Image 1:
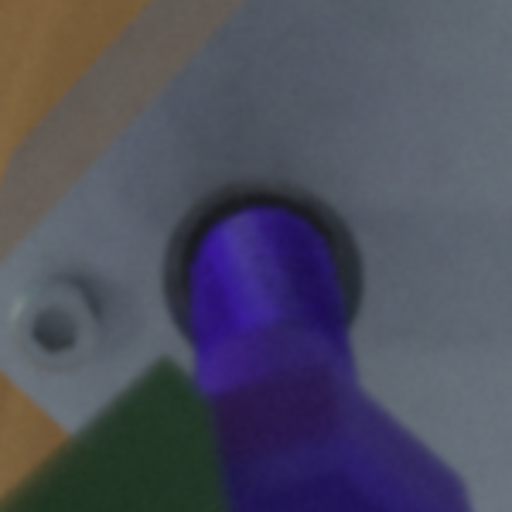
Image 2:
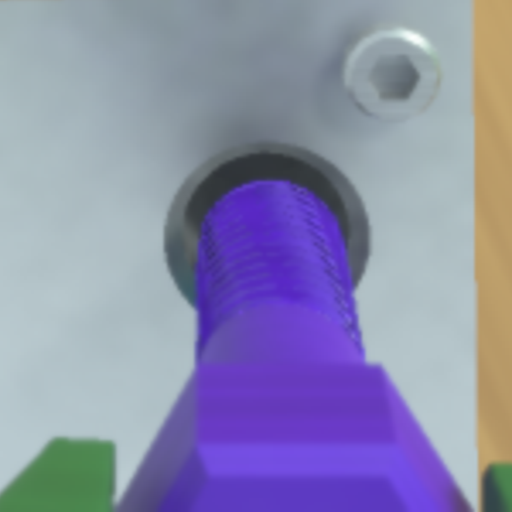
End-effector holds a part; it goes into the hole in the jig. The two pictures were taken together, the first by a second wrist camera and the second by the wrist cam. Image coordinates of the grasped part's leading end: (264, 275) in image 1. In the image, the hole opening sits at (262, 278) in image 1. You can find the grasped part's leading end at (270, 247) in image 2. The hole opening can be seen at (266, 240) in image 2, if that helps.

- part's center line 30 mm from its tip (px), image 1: (288, 503)
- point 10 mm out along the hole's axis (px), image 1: (268, 332)
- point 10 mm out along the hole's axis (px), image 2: (278, 312)
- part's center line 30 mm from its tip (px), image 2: (290, 490)
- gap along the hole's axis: 0.4 mm
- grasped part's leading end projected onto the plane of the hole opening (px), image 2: (269, 245)
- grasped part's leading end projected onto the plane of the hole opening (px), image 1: (263, 273)
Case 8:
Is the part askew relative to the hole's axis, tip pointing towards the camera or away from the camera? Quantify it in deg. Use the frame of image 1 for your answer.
towards, 3°
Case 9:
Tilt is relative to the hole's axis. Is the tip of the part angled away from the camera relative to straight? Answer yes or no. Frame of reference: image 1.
no
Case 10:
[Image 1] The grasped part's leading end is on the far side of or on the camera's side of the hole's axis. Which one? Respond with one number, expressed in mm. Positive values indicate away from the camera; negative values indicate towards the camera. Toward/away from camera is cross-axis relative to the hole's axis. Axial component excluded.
-0.4
